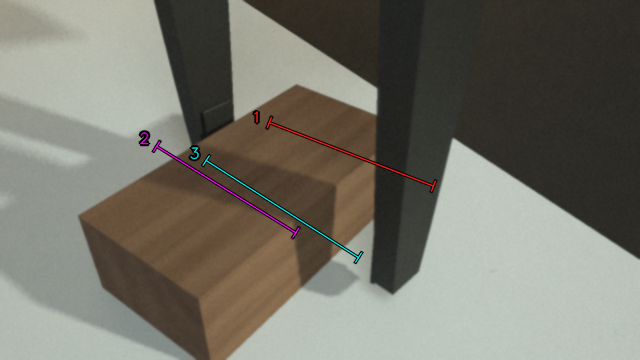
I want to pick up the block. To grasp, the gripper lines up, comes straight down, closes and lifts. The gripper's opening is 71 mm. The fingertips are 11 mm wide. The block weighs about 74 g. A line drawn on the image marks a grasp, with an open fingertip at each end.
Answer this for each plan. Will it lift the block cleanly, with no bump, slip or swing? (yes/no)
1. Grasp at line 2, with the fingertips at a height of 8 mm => no
